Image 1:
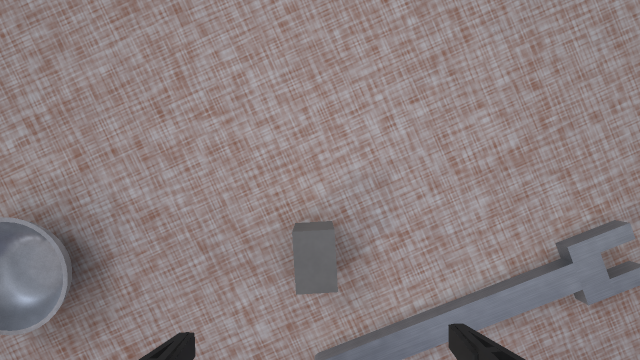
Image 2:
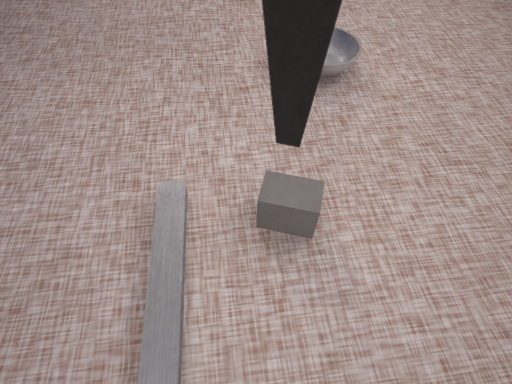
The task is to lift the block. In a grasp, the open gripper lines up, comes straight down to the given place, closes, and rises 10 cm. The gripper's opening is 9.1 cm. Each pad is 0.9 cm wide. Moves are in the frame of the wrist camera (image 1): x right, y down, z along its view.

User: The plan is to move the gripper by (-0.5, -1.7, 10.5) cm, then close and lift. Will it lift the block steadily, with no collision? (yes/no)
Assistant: yes

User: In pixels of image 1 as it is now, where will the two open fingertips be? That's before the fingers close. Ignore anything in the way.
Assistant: (245, 242) and (380, 238)

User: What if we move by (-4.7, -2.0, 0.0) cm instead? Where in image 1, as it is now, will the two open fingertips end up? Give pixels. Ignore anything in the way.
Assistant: (64, 287) and (318, 279)

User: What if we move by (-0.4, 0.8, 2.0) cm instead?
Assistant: (203, 338) and (419, 331)

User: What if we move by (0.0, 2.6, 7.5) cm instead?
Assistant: (243, 326) and (399, 321)

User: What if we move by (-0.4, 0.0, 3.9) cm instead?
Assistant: (217, 303) and (407, 297)

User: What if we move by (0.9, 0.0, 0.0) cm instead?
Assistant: (220, 343) and (471, 335)

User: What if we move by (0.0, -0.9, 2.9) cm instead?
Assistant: (218, 291) and (422, 284)
